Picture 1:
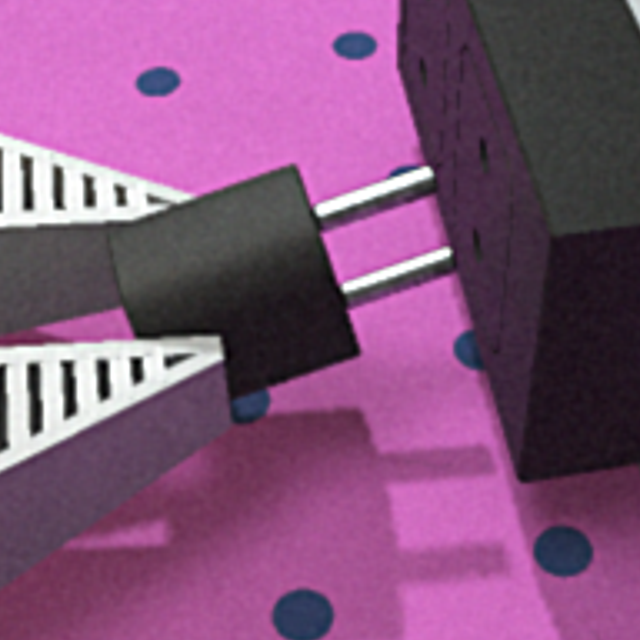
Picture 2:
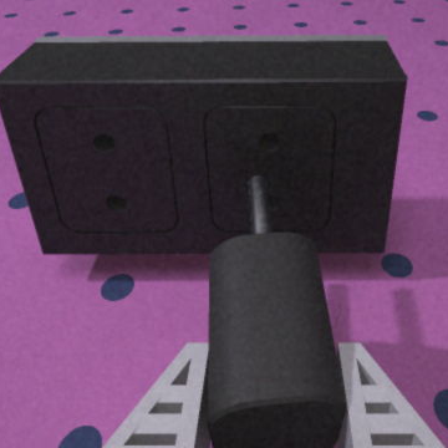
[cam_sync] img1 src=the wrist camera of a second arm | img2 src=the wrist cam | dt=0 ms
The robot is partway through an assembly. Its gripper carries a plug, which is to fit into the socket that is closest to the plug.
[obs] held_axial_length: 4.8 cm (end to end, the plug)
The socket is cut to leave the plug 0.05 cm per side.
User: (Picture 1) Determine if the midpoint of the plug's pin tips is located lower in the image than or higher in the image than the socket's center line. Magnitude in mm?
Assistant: lower, 2 mm
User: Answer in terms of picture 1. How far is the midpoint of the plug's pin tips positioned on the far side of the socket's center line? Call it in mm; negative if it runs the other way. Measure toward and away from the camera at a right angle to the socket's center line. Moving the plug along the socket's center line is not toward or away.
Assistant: 7
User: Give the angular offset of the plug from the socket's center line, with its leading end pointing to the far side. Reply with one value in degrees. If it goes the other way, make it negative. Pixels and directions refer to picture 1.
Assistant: -5
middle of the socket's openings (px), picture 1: [480, 201]
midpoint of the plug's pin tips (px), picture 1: [444, 220]
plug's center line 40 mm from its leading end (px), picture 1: [194, 307]
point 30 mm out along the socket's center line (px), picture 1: [277, 228]
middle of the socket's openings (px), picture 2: [270, 173]
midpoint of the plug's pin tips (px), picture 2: [257, 205]
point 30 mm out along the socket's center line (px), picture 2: [269, 269]
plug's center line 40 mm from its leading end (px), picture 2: [273, 384]
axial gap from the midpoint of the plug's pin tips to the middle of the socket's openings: 4 mm
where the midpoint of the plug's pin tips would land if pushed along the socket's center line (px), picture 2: [258, 193]
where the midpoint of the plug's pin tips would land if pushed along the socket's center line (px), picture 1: [473, 216]
